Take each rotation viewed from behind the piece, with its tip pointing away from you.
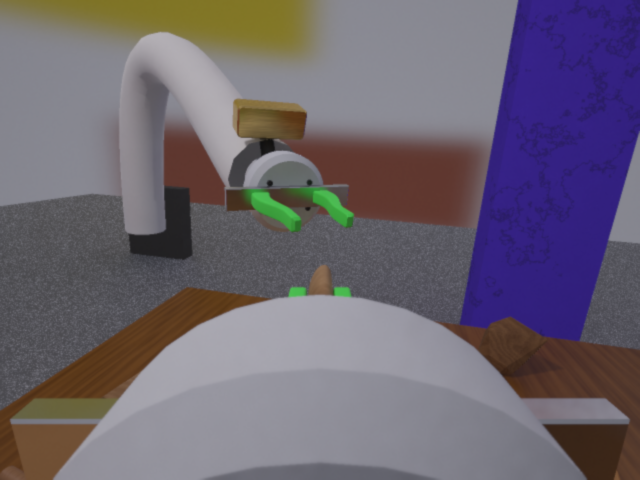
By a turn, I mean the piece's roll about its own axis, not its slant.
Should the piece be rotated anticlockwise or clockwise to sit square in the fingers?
anticlockwise
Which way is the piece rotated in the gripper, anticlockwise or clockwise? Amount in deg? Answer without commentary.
12° clockwise
